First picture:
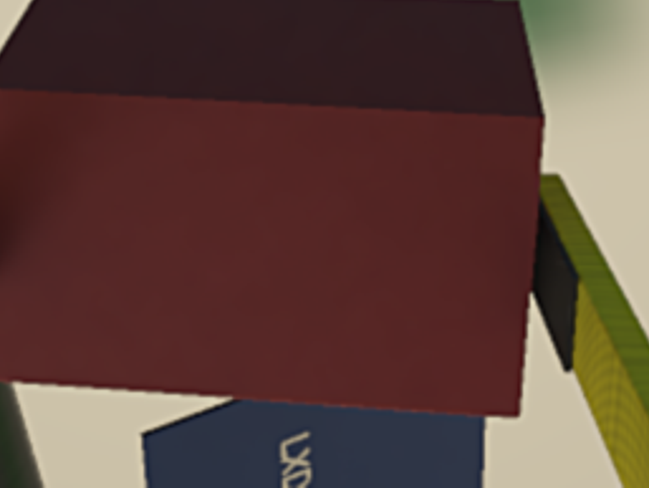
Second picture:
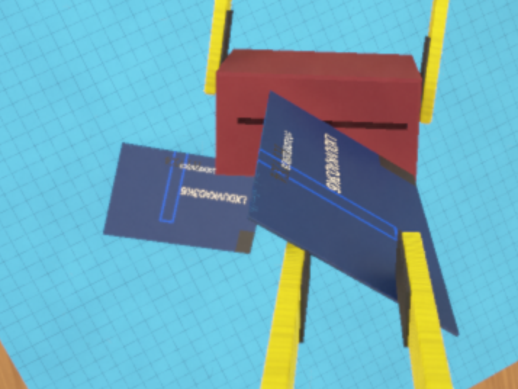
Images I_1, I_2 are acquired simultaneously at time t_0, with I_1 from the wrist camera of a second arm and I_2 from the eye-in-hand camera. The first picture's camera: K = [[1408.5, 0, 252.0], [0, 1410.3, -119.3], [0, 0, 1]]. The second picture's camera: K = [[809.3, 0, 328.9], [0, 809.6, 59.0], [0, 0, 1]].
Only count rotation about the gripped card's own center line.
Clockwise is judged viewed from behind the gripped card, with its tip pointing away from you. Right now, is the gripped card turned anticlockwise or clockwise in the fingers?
clockwise
